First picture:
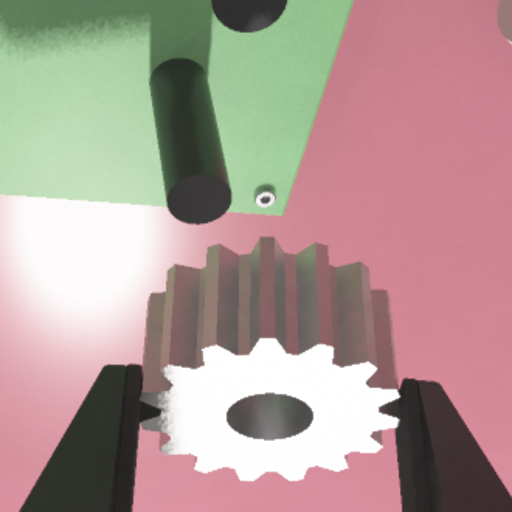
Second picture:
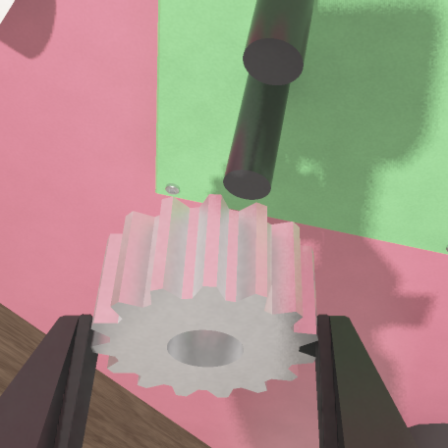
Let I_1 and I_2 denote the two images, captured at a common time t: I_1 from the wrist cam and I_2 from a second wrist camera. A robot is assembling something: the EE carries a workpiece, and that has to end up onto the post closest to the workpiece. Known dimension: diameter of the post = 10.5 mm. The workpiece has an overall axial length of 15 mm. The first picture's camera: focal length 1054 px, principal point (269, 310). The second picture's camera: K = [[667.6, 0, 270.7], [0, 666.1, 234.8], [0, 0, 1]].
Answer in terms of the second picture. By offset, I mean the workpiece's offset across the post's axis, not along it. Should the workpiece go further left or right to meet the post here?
right
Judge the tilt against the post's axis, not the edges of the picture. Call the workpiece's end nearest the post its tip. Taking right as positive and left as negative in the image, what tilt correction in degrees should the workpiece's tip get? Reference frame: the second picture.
7.6°
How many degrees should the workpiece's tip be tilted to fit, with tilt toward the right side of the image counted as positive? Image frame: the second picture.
7.6°
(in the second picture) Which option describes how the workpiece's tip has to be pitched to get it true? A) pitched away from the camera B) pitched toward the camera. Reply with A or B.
B
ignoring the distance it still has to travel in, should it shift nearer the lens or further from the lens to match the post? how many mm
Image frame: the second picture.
nearer the lens, 10.3 mm
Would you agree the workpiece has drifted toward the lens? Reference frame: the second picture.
No
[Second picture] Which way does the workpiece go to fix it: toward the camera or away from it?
Toward the camera, 10.3 mm.
